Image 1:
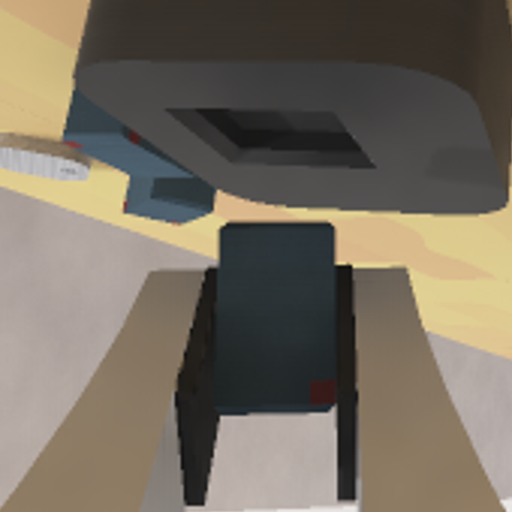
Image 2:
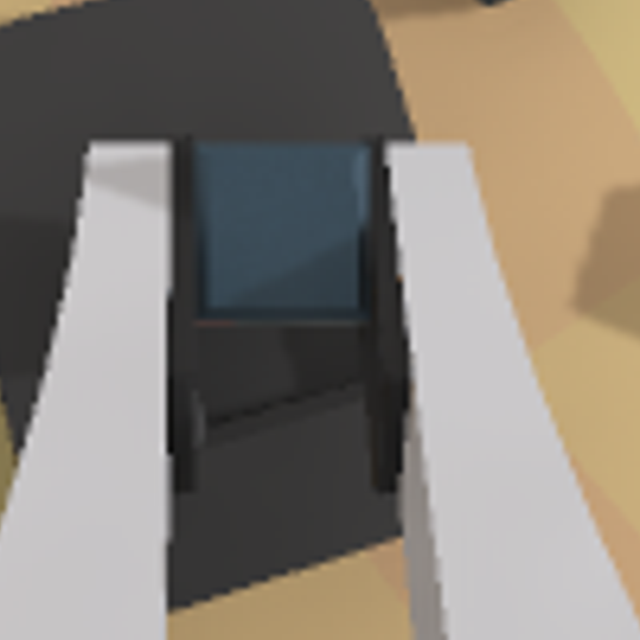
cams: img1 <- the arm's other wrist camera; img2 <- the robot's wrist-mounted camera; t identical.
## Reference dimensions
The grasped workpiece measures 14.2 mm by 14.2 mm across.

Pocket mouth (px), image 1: (277, 140)
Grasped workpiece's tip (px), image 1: (281, 231)
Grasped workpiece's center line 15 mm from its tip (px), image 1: (279, 348)
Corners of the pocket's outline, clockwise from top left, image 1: (181, 113), (324, 116), (362, 164), (238, 160)
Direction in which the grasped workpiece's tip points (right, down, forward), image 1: [-0.02, -0.96, 0.27]
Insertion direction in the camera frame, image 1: [0.10, -0.95, 0.29]
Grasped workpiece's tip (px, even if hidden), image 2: (272, 248)
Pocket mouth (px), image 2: (271, 310)
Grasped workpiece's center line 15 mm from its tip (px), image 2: (278, 237)
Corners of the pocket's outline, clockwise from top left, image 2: (159, 246), (331, 196), (384, 374), (209, 429)
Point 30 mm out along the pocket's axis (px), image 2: (331, 308)
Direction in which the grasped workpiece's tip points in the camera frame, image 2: [0.00, 0.24, 0.97]
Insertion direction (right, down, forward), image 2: [-0.13, 0.22, 0.97]
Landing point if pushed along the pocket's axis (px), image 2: (254, 252)
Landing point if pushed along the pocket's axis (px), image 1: (292, 155)
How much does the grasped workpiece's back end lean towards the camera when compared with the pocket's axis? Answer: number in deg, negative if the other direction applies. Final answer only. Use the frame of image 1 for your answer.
-1
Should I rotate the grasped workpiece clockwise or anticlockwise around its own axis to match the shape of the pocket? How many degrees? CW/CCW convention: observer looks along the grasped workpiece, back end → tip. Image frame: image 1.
16° anticlockwise
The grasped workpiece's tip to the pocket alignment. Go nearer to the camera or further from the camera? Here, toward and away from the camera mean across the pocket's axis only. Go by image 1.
Nearer
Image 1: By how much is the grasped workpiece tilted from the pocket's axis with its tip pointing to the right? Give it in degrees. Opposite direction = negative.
-7
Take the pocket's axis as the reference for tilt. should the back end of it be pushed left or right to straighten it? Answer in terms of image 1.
left
